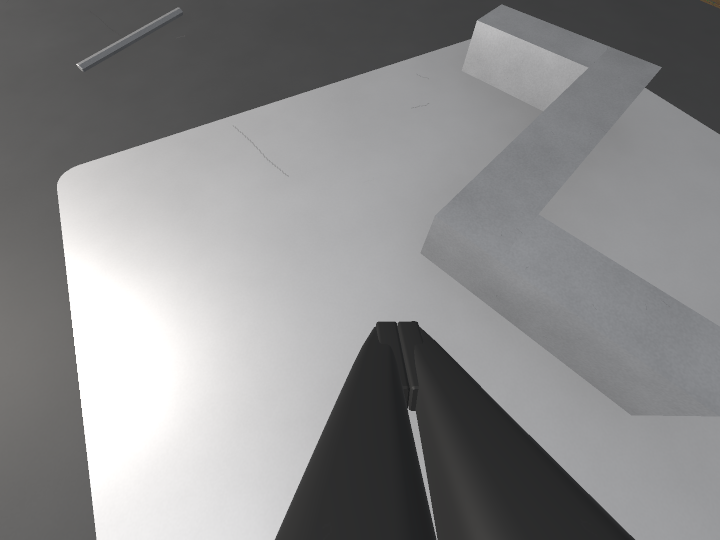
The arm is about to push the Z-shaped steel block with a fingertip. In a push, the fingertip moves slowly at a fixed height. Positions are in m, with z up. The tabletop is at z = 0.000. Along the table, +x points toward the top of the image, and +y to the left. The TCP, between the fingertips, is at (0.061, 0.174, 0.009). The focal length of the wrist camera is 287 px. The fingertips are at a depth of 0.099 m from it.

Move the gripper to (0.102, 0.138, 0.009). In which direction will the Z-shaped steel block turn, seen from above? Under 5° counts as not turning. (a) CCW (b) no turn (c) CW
b

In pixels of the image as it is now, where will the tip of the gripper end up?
(478, 231)
